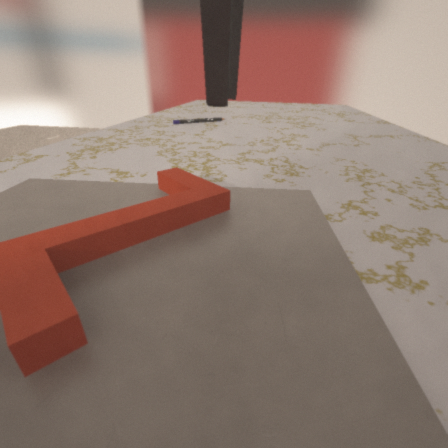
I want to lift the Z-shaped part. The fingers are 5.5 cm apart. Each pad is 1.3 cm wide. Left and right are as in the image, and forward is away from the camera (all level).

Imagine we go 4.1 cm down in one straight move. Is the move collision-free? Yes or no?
Yes
